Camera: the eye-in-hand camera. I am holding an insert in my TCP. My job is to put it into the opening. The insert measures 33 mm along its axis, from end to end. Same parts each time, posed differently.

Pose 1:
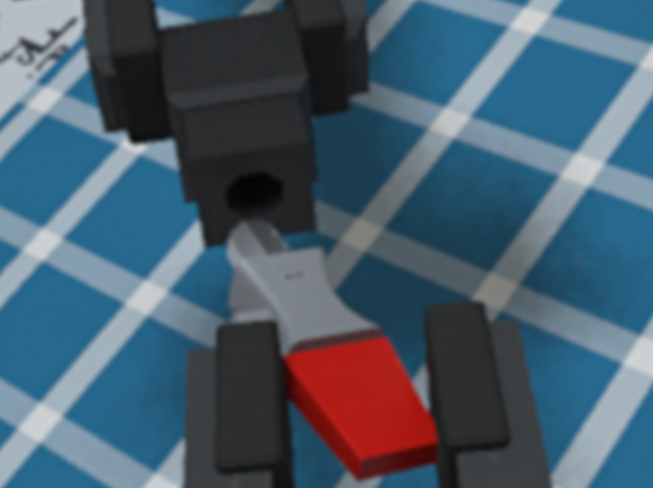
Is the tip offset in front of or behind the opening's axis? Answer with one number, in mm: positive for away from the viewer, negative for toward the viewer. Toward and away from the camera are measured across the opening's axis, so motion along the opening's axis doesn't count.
-0.4

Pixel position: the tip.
(246,236)

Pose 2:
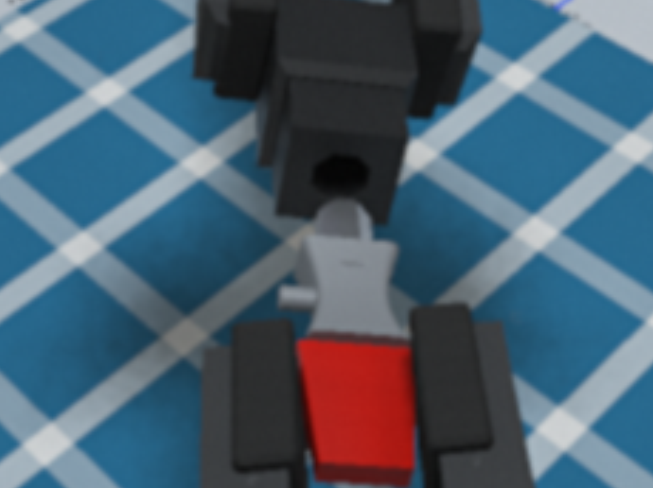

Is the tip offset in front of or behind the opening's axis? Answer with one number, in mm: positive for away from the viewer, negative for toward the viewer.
-0.1

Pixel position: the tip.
(341,212)

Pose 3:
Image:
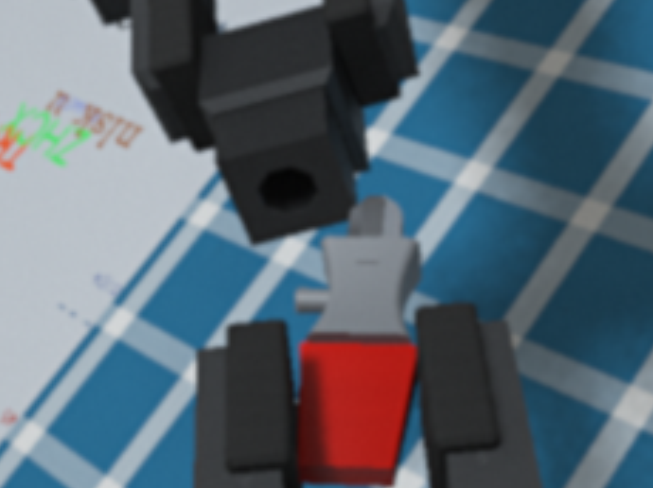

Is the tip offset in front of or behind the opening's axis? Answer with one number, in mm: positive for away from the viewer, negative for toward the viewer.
-2.9

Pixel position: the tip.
(378,209)

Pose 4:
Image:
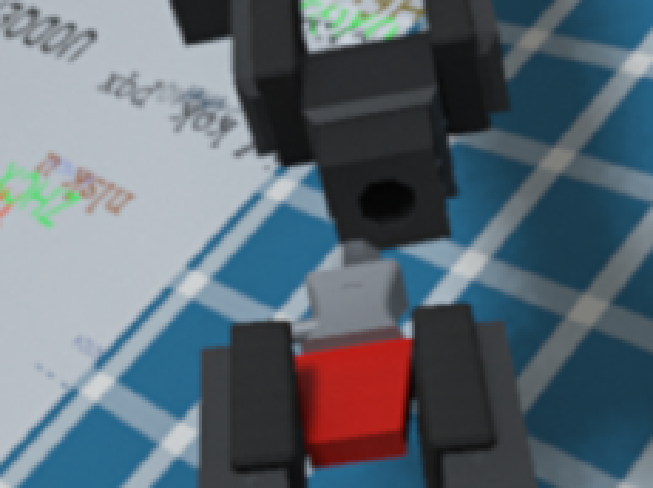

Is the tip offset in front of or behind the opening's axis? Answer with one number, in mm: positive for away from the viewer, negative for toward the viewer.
0.7

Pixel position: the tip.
(357,257)

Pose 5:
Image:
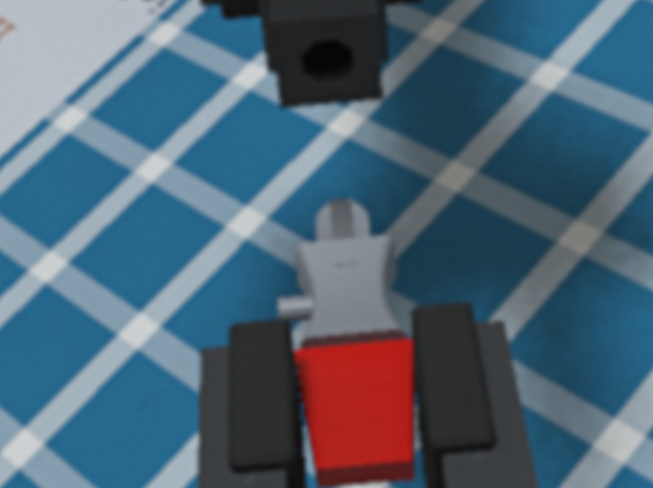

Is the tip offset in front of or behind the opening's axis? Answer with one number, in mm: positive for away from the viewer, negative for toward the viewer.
0.0

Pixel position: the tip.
(341,213)

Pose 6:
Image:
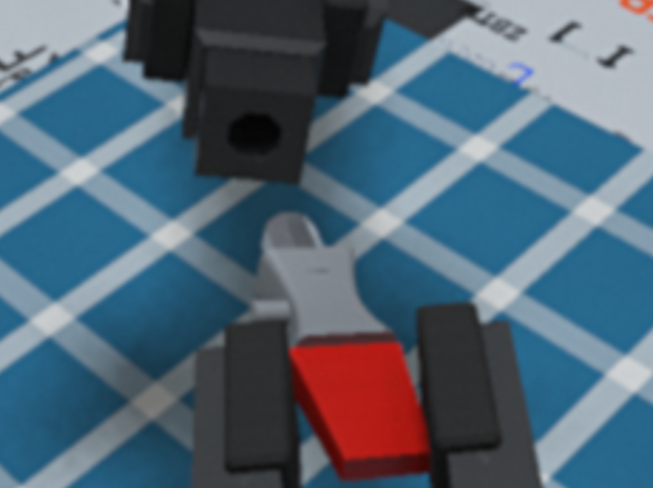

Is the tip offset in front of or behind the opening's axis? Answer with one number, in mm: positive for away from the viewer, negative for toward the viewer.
-1.6

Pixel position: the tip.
(284,227)

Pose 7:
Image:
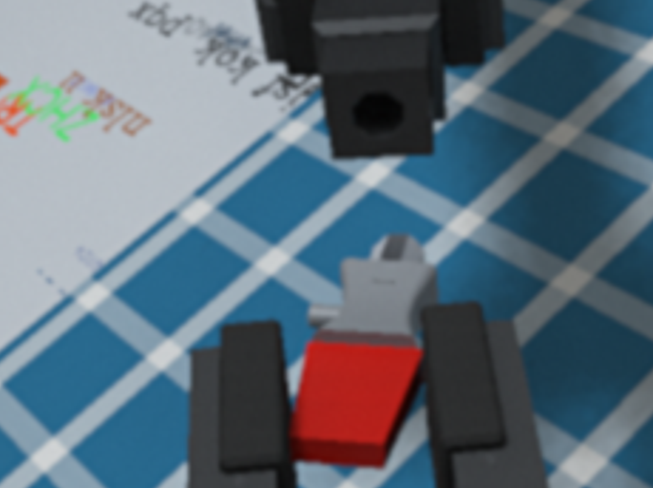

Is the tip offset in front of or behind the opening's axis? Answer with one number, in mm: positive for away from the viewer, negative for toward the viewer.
0.2

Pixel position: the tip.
(401,250)

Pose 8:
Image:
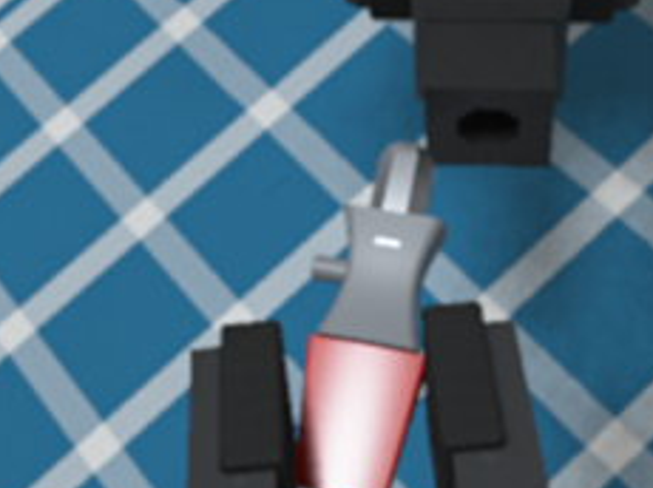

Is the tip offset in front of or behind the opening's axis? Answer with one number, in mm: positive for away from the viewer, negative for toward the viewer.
0.2

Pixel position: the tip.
(410,150)
